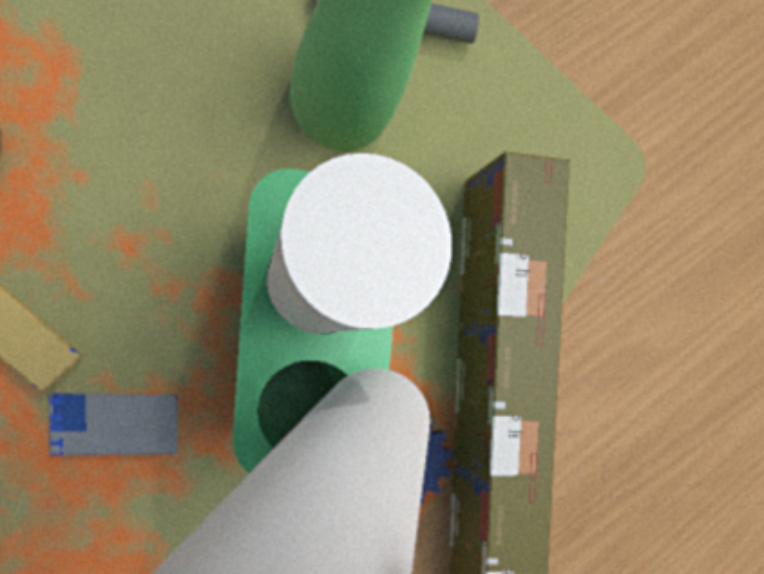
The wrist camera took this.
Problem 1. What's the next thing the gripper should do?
Swing the gripped tube's tail end 16.5° right and 5.8° up in the image, pivoting on its tip. Move the gripped tube 15.2 mm left and 1.3 mm up in the image. Then push it straight in.
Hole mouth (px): [311, 411]
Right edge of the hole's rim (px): [362, 410]
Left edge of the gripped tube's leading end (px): [329, 418]
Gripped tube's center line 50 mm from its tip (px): [347, 481]
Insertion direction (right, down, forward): [-0.29, -0.10, 0.95]
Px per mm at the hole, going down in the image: 3.8
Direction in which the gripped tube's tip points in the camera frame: [0.00, -0.20, 0.98]
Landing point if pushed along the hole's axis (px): [368, 414]
